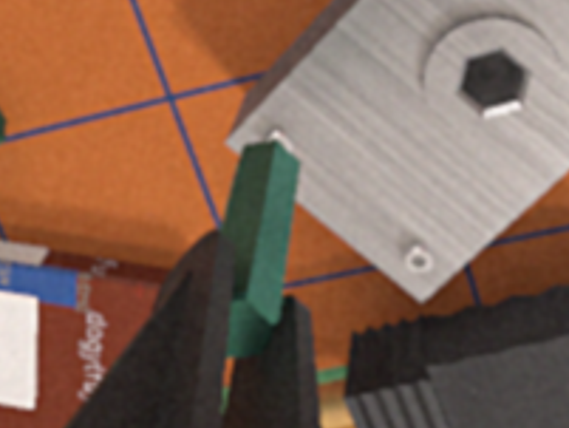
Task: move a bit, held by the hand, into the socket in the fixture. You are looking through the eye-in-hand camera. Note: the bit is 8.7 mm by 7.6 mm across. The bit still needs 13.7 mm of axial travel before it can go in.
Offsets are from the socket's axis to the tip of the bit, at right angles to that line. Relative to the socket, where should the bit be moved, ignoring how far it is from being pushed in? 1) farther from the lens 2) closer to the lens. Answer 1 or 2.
2
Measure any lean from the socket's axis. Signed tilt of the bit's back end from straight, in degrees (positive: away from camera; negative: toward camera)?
+2°
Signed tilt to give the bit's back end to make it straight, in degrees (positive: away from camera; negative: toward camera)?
-2°
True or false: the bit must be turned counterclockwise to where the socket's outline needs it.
True
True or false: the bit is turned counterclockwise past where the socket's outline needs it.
False
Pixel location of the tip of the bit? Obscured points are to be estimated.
(267, 165)
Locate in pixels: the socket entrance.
(492, 82)
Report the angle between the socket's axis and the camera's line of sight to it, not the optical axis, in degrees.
25 degrees
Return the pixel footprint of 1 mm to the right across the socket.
7.6
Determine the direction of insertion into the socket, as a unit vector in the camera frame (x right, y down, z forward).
[0.12, -0.29, 0.95]
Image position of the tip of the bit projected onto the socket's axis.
(498, 130)
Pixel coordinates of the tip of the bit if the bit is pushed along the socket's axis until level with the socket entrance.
(283, 116)
